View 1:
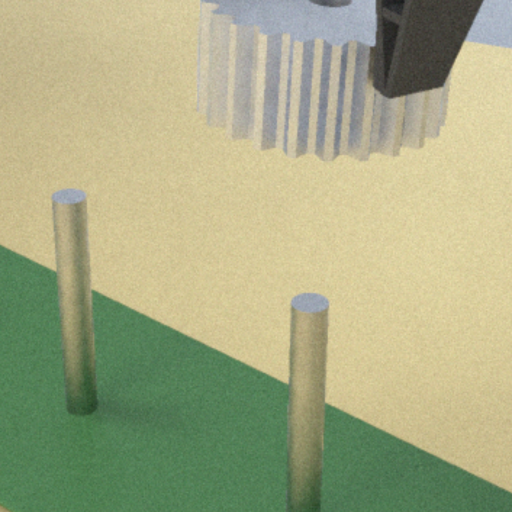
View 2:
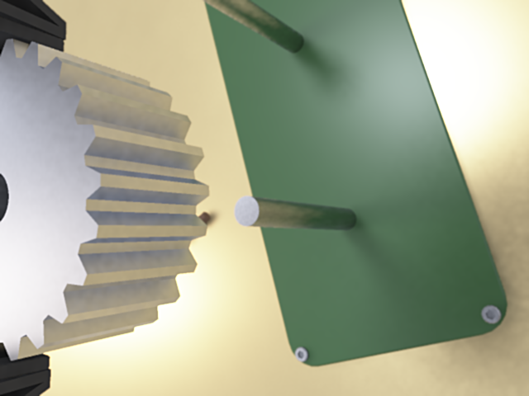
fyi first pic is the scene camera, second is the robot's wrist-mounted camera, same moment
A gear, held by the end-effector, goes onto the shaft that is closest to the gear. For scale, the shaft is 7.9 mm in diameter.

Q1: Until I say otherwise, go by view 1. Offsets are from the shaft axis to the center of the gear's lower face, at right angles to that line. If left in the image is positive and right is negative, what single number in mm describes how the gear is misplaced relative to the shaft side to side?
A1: -1.0 mm
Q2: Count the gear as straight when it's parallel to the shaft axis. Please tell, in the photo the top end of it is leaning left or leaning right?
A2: right
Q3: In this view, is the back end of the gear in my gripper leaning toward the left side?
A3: No
